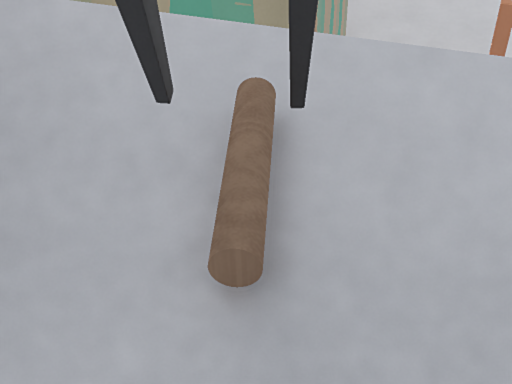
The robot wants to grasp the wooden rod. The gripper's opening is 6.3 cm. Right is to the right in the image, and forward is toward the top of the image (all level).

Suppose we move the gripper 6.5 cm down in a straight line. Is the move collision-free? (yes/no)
yes
